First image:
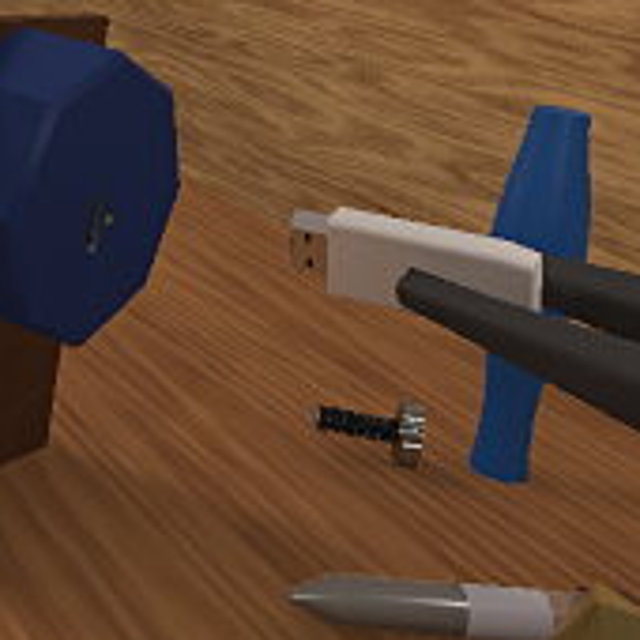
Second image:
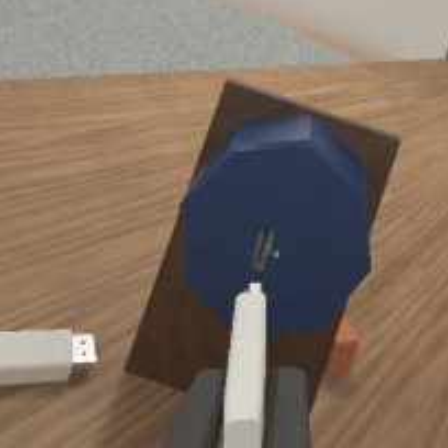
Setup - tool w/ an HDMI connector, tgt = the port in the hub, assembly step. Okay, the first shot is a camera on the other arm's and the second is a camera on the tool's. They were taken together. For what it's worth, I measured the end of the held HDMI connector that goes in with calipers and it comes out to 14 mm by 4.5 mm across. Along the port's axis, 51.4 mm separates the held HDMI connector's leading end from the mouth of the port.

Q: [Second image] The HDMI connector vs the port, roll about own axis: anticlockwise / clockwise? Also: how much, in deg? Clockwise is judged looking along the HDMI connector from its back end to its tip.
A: 19° anticlockwise
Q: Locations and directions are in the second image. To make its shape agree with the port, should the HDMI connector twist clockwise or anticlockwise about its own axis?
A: Clockwise
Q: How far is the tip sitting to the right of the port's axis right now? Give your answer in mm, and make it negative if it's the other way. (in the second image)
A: 1
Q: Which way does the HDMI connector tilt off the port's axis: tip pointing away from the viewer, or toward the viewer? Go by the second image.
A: Away
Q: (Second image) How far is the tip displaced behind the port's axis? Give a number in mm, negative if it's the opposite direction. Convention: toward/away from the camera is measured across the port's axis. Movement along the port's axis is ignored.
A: -11
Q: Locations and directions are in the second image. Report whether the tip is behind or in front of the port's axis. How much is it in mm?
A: 11 mm in front
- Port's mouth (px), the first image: (95, 222)
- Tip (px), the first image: (294, 241)
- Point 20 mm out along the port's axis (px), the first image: (165, 246)
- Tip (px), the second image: (252, 309)
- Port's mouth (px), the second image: (262, 249)
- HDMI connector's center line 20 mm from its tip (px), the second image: (248, 357)
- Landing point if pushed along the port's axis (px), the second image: (271, 220)
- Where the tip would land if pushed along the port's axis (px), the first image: (100, 180)
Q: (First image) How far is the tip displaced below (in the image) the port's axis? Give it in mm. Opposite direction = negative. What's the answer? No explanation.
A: -10
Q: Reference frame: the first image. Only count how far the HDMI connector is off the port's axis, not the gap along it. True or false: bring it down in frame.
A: True
